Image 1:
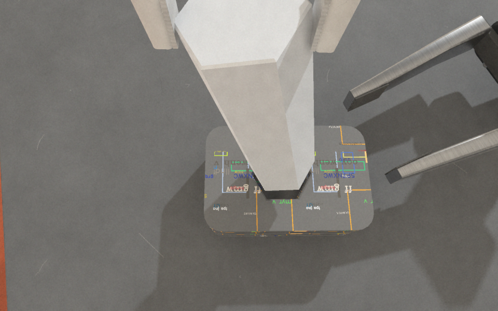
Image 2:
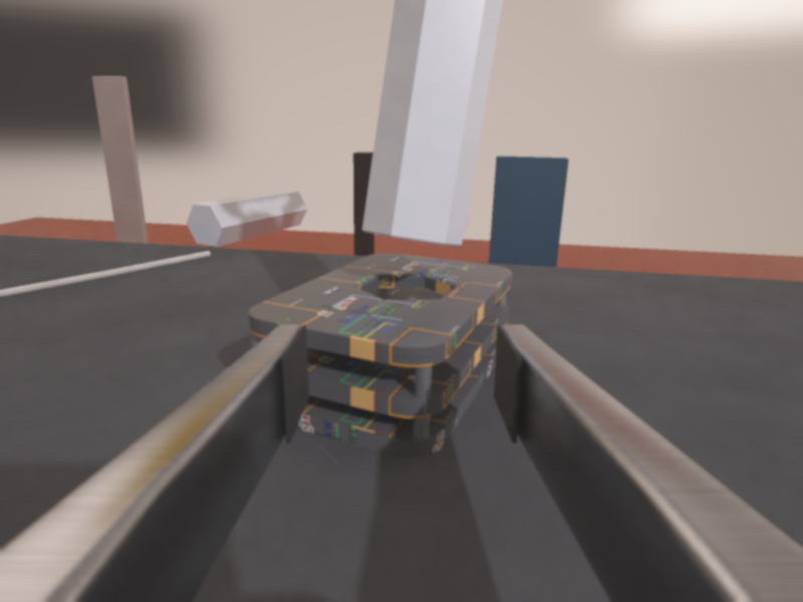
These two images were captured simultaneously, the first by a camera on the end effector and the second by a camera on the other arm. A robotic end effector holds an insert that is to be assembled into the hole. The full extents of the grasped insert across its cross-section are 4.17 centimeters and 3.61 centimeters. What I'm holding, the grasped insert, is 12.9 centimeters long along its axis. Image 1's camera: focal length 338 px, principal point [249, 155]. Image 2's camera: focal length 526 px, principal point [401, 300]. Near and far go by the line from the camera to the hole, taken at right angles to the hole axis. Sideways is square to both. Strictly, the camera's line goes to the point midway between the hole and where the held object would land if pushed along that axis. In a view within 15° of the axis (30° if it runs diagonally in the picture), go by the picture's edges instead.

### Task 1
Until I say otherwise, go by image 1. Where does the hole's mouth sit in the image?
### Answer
[281, 173]
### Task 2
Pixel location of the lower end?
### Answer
[281, 163]
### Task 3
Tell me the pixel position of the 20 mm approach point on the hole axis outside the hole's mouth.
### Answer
[285, 164]
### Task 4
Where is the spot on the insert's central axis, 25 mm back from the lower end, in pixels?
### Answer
[277, 148]
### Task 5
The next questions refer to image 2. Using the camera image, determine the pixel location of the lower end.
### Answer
[412, 239]
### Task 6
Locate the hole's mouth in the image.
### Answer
[406, 285]
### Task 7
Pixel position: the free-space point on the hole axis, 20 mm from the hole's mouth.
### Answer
[407, 238]
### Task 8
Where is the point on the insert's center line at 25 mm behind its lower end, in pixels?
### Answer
[421, 177]
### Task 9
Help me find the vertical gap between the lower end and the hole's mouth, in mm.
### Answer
19.6
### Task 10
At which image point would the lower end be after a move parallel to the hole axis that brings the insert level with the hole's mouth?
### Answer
[411, 284]
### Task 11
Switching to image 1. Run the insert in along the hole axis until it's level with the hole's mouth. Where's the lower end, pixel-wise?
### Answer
[278, 171]
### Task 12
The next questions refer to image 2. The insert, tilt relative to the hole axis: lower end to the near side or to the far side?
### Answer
near side
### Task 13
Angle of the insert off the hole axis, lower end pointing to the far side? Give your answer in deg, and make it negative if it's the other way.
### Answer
-10
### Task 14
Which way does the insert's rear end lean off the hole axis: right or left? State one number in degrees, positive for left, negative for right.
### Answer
-7
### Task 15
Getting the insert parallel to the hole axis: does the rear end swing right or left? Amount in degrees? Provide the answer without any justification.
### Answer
7° left
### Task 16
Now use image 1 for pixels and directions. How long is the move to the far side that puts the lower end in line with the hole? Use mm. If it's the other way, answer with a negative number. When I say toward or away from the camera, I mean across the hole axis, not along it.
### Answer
-0.1
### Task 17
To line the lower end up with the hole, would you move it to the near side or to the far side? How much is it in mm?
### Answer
0.1 mm to the near side
